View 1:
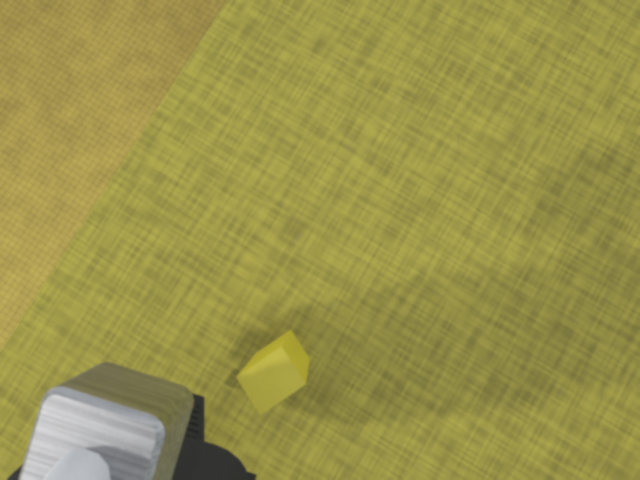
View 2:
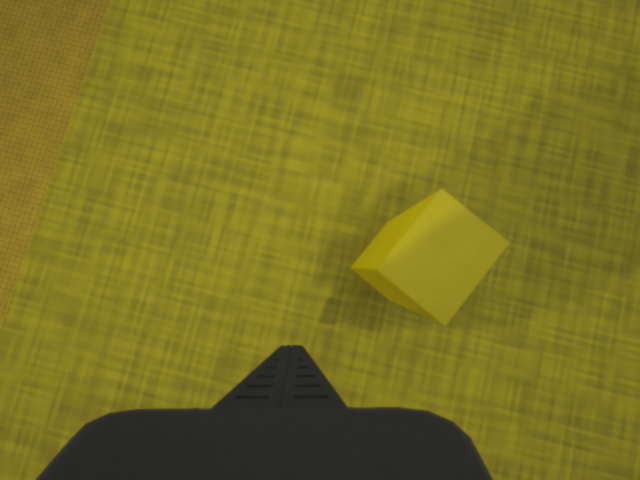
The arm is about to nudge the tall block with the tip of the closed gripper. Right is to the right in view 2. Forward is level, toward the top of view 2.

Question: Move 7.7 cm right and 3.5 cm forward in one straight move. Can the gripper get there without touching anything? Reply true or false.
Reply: false
